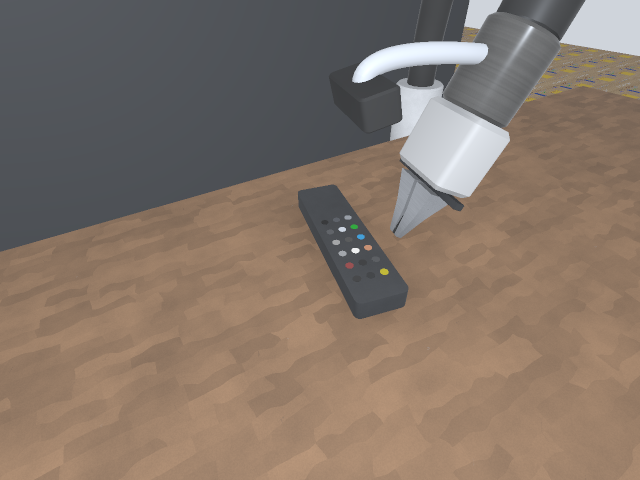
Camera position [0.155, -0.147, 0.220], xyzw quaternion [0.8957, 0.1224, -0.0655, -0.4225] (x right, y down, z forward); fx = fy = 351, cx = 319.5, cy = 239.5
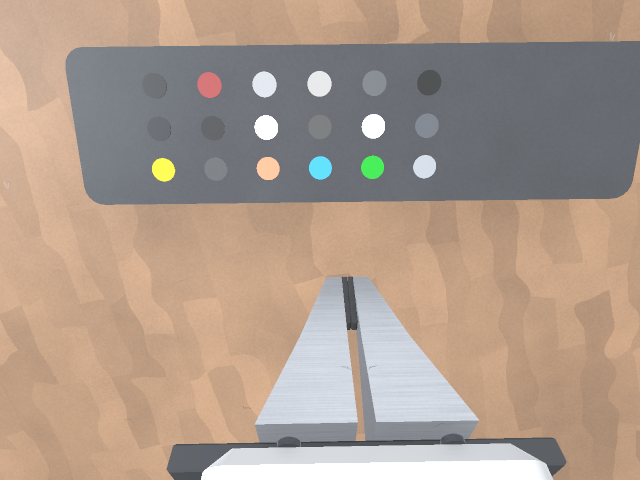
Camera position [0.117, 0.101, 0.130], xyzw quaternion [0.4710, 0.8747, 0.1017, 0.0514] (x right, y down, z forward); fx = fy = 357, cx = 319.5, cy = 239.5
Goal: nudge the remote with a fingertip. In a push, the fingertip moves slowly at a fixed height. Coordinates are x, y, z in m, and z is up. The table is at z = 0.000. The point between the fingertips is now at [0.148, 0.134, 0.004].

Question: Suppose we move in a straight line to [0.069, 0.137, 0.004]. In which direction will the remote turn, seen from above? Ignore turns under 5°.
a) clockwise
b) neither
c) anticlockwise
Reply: c

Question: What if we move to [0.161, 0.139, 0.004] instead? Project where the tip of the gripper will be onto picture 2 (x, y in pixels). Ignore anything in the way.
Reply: [338, 313]
